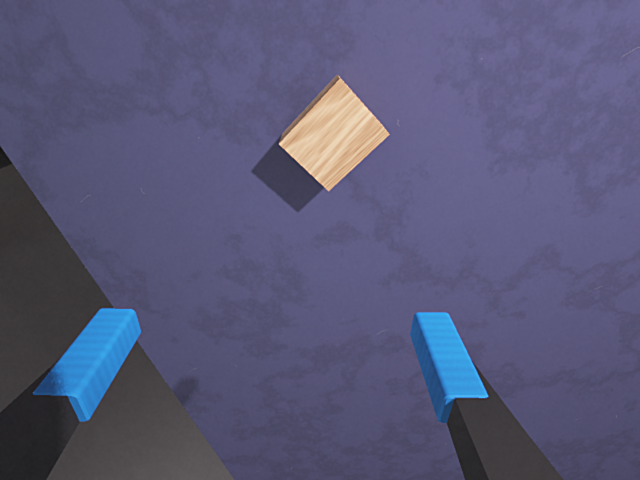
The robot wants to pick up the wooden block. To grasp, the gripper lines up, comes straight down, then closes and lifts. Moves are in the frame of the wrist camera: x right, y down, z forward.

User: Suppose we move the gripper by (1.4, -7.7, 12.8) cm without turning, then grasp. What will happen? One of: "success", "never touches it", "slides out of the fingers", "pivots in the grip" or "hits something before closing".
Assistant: slides out of the fingers
